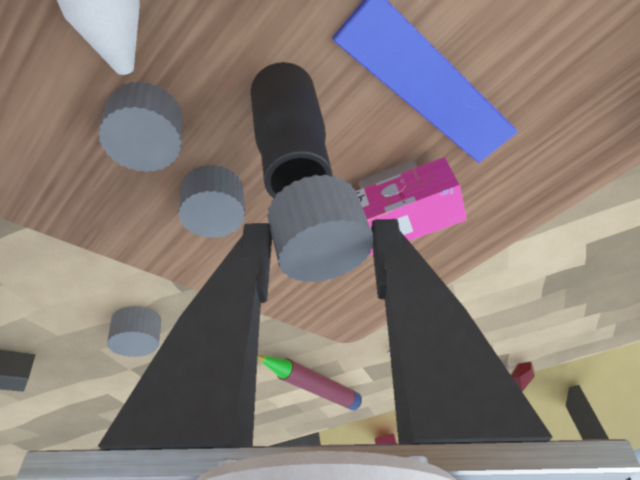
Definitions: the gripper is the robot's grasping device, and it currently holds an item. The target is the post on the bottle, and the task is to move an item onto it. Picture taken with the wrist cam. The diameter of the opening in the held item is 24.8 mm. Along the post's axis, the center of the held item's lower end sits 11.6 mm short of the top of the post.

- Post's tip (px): [298, 180]
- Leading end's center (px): [312, 209]
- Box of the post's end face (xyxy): [265, 153, 331, 205]
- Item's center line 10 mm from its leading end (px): [320, 232]
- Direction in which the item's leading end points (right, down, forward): [-0.24, -0.77, 0.59]
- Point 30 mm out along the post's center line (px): [310, 245]
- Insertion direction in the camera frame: [-0.15, -0.74, 0.66]
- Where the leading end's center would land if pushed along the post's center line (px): [308, 186]
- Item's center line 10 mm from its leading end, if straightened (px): [317, 230]
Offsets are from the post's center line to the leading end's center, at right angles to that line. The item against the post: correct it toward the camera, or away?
toward the camera
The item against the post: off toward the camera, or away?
away
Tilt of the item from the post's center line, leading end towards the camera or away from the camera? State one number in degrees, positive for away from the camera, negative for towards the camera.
-5
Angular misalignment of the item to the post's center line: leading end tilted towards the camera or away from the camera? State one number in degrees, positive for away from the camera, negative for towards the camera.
-5
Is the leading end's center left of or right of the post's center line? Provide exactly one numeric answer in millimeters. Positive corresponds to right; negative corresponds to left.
+2.8
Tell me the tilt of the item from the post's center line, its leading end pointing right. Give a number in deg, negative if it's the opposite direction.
-5
